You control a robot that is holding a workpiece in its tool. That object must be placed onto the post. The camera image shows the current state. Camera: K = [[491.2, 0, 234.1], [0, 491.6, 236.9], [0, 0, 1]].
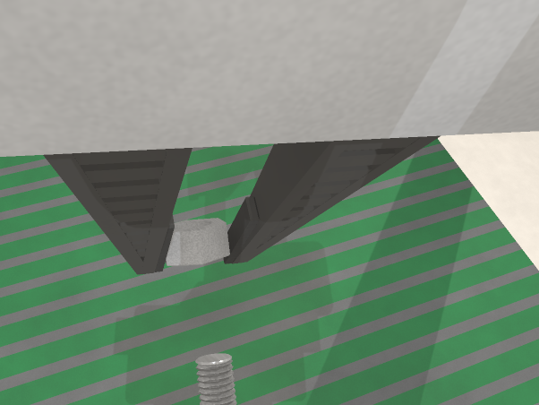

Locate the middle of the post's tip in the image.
(213, 357)
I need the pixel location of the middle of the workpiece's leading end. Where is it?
(195, 257)
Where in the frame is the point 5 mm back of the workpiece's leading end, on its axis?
(193, 238)
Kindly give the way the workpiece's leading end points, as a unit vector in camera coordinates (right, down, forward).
[0.12, 0.97, 0.20]
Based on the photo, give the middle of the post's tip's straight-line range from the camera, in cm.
13.4 cm
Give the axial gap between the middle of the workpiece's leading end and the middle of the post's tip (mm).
27.1 mm
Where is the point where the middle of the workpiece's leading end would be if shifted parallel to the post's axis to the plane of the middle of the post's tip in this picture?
(206, 362)
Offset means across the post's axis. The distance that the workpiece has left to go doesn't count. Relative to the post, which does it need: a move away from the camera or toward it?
away
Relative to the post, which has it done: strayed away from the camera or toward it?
toward
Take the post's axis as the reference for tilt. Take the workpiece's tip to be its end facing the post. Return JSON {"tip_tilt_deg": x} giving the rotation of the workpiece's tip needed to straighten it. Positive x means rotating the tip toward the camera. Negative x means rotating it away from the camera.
{"tip_tilt_deg": 12}
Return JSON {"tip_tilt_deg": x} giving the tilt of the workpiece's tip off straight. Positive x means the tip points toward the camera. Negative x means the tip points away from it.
{"tip_tilt_deg": -12}
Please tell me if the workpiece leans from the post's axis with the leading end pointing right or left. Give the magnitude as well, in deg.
right, 2 degrees
